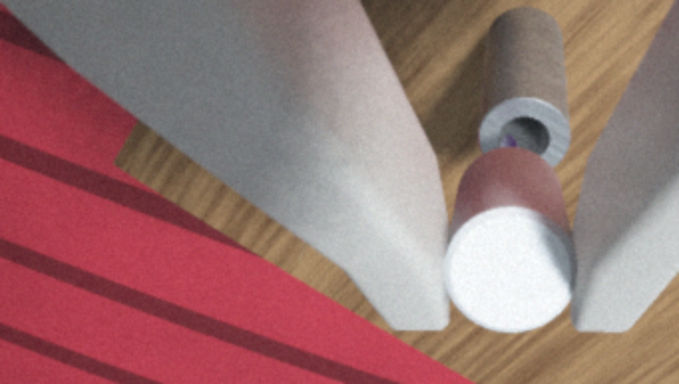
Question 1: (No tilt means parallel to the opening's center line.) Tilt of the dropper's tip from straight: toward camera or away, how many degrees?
Away, 18°

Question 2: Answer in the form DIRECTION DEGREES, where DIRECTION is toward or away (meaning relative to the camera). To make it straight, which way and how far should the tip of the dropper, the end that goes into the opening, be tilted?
toward 18

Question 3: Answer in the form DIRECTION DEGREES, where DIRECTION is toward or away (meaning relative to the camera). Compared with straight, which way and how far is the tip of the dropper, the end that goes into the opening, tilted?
away 18

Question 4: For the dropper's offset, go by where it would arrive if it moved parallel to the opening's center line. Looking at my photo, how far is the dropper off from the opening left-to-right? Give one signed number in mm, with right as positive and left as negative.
-3.5 mm

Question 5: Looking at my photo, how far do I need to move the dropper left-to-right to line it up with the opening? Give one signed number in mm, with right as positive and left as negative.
+3.5 mm

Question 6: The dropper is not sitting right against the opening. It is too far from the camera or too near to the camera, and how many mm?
Too near to the camera, by 1.6 mm.

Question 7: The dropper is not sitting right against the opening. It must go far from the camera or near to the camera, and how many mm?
Far from the camera, by 1.6 mm.
